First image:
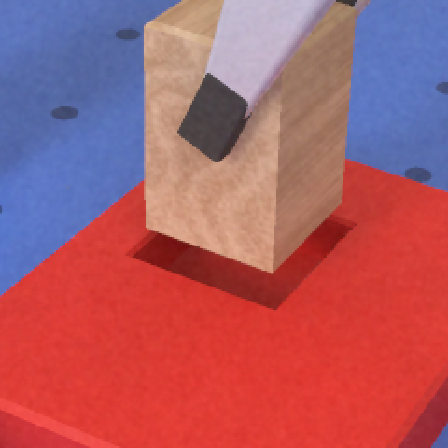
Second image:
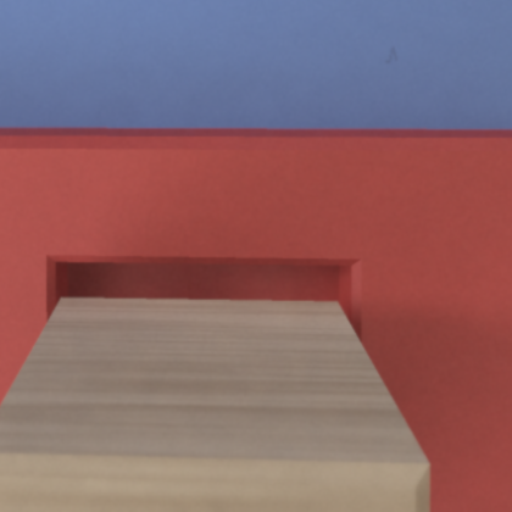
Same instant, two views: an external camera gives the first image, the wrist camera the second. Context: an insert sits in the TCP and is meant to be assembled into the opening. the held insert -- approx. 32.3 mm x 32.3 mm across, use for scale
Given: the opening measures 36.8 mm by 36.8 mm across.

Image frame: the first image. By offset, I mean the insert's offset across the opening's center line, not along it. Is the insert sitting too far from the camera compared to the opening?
No
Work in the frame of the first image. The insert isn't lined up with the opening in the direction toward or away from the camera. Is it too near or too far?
Too near
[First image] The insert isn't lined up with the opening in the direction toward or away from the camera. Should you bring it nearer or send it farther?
Farther
